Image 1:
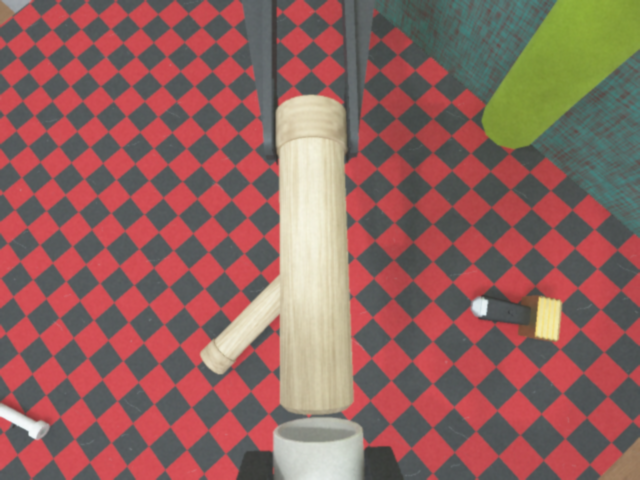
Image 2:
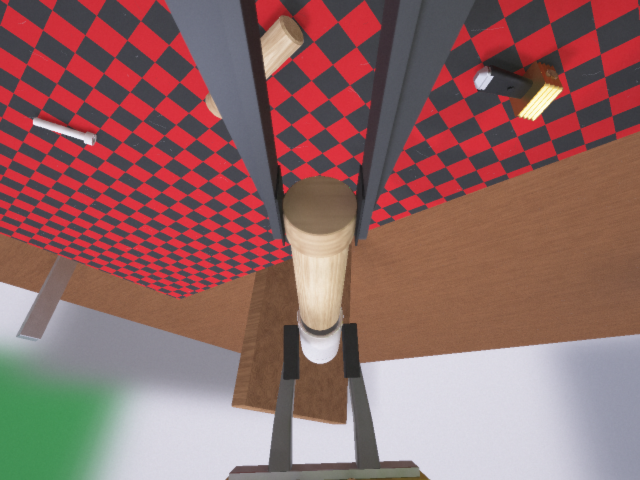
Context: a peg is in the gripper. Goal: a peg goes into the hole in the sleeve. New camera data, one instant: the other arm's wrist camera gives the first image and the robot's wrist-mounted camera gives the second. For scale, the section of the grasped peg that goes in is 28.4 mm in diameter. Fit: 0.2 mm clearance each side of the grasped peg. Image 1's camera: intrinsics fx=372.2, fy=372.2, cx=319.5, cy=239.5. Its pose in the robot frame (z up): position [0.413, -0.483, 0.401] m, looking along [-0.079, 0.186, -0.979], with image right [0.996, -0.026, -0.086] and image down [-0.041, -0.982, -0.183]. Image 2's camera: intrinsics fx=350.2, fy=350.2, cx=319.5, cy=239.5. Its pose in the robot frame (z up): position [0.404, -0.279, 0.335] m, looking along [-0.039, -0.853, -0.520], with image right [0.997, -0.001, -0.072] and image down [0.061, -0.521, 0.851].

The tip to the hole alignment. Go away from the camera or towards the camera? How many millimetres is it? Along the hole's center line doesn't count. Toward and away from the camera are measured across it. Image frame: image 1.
0.0 mm
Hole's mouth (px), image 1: [318, 428]
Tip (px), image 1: [317, 406]
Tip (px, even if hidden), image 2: [320, 311]
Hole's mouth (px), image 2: [320, 315]
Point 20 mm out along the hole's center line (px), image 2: [320, 305]
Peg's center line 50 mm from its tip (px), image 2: [320, 281]
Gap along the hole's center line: 8.0 mm
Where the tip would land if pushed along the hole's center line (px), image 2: [320, 315]
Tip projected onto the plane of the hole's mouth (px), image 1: [317, 428]
